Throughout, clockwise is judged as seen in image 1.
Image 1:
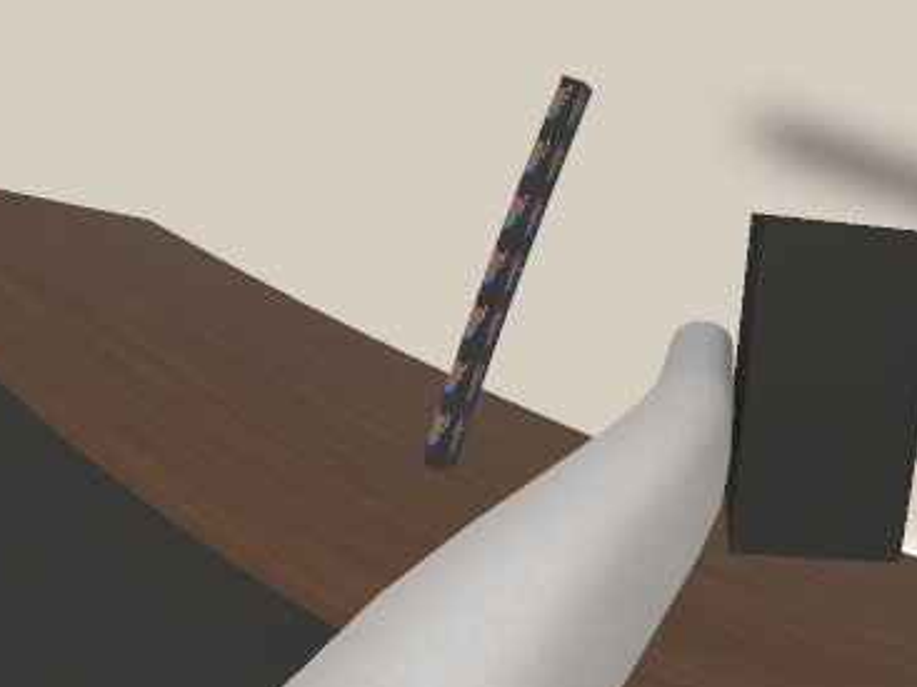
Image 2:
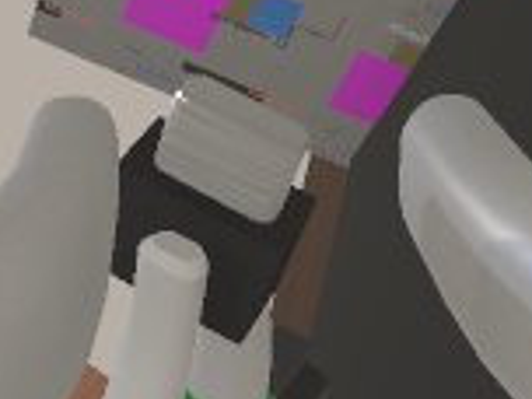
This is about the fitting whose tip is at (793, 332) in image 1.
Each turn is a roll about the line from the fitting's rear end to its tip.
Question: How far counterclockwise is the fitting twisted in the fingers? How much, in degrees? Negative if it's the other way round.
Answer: -6

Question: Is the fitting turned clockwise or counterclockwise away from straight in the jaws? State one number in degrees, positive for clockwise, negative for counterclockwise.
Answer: 6
